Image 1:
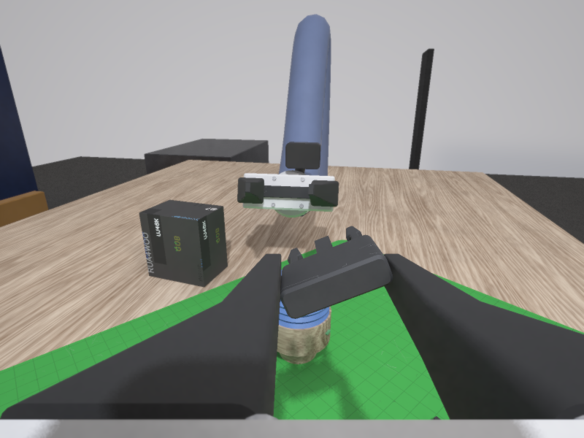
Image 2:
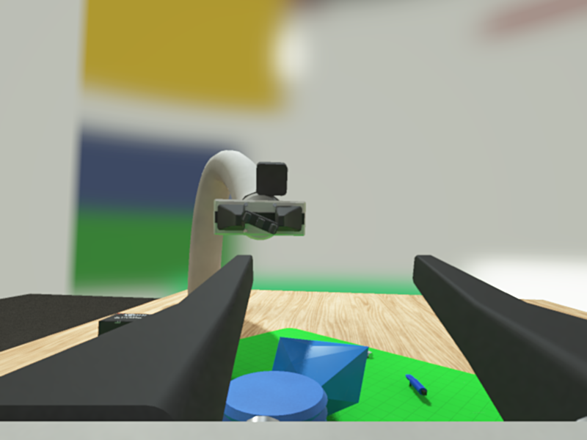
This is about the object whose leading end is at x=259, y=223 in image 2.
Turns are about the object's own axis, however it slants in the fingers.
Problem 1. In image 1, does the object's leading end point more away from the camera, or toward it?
Away
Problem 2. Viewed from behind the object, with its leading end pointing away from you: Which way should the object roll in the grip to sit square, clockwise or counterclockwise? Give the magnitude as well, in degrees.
Clockwise, 23 deg
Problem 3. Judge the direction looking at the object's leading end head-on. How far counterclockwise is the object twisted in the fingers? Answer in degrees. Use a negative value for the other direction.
-23
